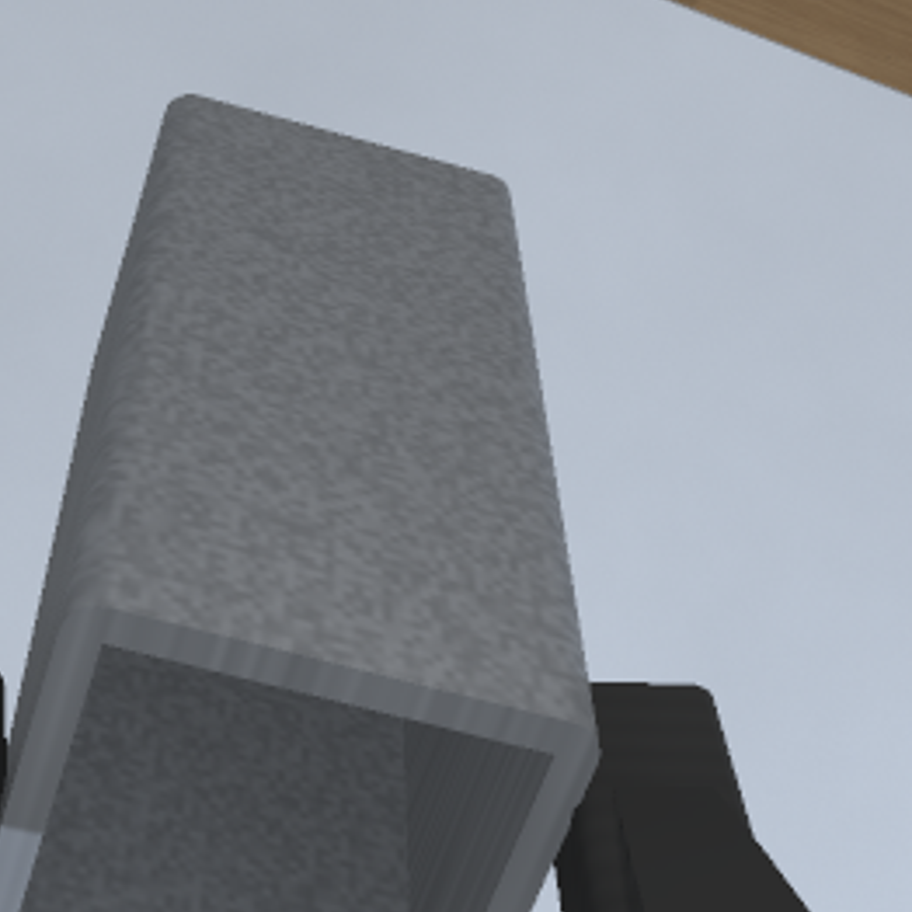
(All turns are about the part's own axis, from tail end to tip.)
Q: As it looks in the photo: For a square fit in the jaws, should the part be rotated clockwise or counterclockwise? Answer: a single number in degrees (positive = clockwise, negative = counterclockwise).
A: -15

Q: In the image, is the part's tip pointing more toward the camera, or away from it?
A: Away

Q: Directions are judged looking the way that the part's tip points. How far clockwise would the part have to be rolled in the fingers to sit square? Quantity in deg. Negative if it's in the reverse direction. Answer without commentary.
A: -15
